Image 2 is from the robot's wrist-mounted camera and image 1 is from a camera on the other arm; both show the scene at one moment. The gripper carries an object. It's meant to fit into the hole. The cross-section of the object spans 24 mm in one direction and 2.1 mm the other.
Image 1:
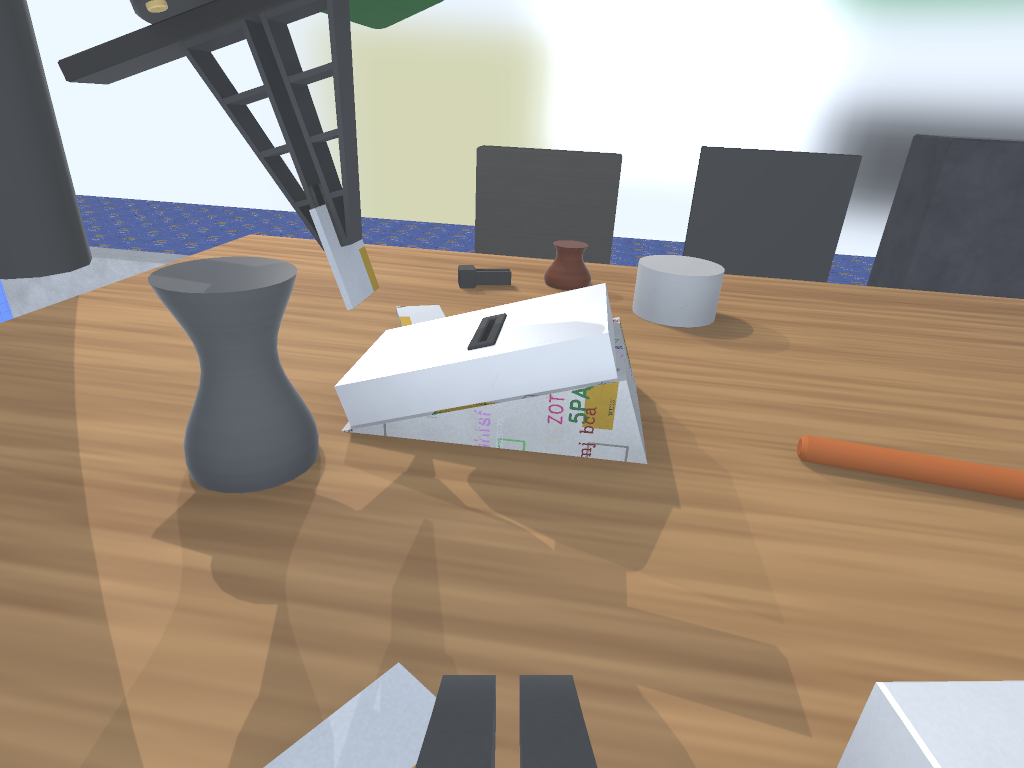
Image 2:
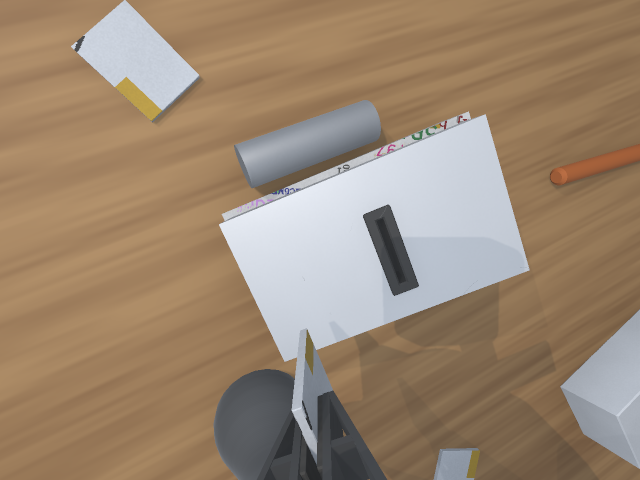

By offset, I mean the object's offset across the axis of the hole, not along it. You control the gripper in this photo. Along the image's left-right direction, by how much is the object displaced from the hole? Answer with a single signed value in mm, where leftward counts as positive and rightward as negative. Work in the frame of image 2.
+32.8 mm
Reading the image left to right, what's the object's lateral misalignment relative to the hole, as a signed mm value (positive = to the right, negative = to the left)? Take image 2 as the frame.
-32.8 mm
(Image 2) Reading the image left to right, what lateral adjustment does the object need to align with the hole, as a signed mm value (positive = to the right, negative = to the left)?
+32.8 mm
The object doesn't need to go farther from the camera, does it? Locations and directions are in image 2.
No, it doesn't.
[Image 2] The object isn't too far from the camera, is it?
Yes, it is.
